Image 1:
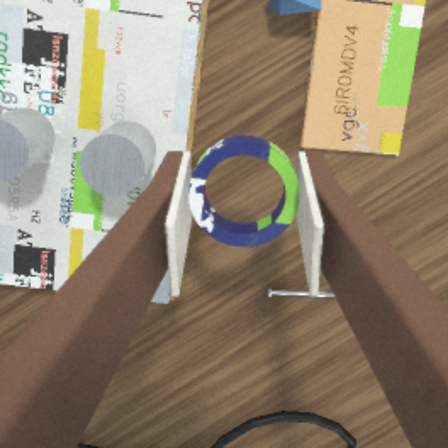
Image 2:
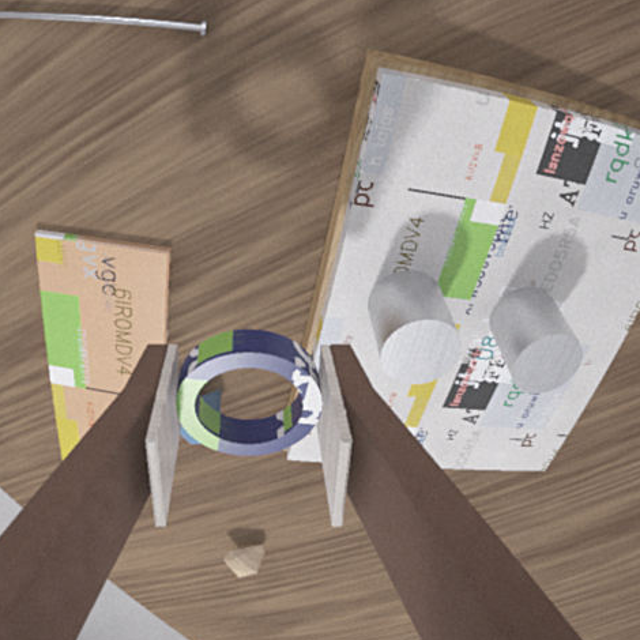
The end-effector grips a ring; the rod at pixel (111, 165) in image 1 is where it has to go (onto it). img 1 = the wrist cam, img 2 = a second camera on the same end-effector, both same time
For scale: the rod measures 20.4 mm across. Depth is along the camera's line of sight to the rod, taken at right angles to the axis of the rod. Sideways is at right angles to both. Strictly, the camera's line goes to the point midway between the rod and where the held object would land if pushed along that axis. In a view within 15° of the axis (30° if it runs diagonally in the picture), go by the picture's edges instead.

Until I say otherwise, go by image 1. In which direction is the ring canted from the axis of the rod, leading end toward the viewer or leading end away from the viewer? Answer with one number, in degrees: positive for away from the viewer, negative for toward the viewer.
0
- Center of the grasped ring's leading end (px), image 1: (244, 186)
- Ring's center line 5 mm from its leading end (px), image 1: (244, 192)
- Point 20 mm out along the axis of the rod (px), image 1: (92, 186)
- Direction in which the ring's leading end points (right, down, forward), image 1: [0.00, -0.20, 0.98]
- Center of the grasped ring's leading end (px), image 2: (248, 383)
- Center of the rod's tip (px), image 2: (421, 353)
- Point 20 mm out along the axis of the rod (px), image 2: (439, 412)
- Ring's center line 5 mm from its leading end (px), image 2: (248, 399)
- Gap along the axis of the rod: 13 mm
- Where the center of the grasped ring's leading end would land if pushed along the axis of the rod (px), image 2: (248, 346)
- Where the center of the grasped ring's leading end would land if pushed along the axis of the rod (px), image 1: (244, 173)
